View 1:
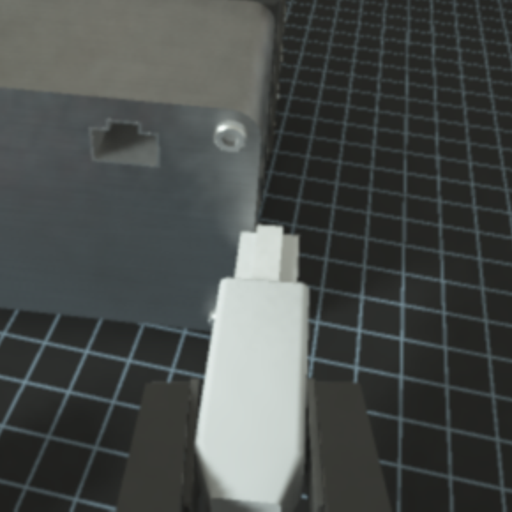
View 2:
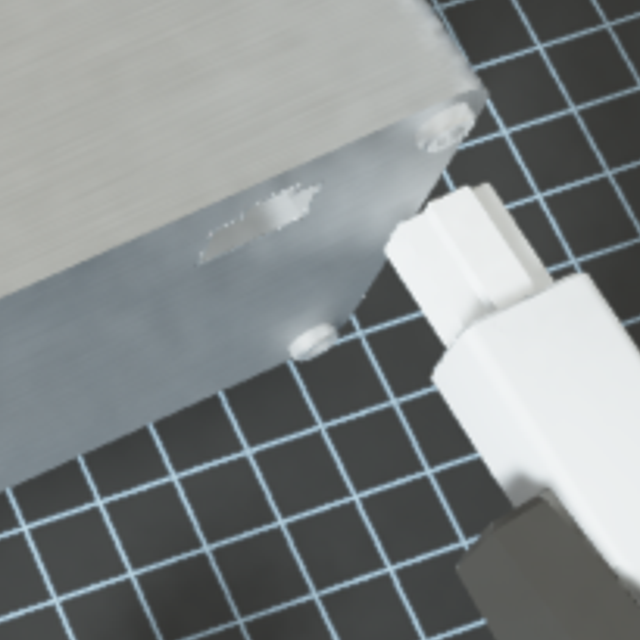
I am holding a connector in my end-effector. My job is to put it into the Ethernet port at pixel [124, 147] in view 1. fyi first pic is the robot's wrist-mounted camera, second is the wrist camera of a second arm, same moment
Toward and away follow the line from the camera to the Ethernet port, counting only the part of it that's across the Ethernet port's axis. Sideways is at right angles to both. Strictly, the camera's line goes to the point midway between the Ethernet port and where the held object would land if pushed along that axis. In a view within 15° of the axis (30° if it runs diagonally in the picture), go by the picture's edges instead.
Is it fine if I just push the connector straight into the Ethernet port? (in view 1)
Not yet. Roll the connector 3° clockwise, as seen from its back end. Move the connector 32 mm left and 17 mm to the near side. Then guide it straight in.
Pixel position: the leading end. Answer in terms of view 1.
(269, 244)
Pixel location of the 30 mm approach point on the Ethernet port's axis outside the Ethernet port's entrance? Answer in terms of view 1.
(77, 272)
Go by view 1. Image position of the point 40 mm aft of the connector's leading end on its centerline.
(252, 436)
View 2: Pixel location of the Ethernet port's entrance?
(259, 223)
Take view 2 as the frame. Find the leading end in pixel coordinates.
(434, 215)
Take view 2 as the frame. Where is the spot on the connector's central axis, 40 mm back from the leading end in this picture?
(627, 510)
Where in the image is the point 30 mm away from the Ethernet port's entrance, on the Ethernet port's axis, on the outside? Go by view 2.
(410, 466)
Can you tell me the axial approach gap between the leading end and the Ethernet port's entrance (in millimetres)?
0 mm
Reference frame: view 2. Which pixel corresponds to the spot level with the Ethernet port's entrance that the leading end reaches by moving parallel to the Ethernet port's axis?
(434, 214)
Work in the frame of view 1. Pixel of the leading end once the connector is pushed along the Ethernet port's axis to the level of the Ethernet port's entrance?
(269, 243)
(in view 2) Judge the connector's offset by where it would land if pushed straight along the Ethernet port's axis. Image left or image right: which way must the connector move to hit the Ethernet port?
Image left
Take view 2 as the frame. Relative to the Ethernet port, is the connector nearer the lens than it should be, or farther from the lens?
Farther
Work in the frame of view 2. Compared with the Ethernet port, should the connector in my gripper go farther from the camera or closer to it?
It should go closer to the camera.
